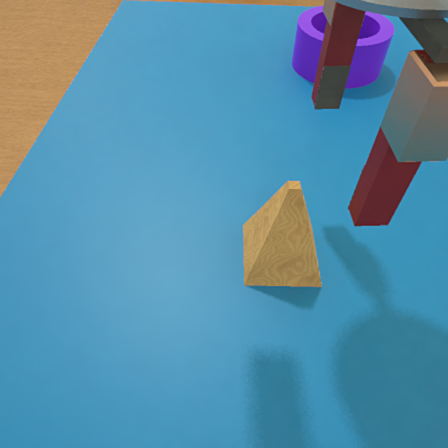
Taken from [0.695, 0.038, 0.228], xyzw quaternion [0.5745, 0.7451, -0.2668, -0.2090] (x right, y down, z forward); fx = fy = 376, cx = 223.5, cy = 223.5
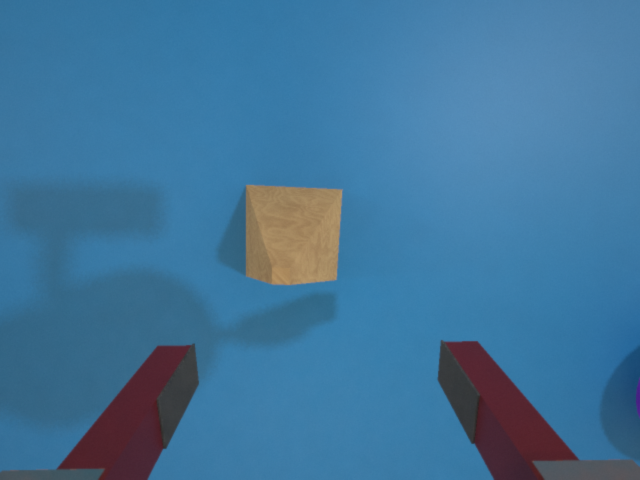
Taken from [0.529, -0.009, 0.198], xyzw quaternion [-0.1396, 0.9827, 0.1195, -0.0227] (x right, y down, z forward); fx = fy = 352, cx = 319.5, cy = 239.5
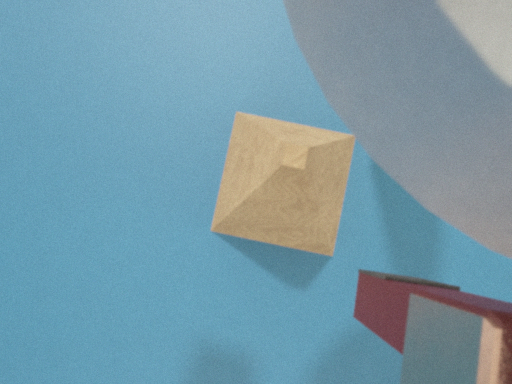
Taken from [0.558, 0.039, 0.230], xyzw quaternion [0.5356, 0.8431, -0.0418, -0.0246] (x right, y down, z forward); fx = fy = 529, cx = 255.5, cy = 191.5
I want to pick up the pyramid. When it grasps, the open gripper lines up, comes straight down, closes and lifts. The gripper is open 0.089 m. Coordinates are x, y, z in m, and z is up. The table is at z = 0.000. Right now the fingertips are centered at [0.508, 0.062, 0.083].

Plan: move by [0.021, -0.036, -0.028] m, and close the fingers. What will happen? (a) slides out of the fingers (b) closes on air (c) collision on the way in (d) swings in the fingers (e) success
e

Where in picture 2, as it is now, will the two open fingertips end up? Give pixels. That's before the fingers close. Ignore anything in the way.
[186, 238] and [399, 235]
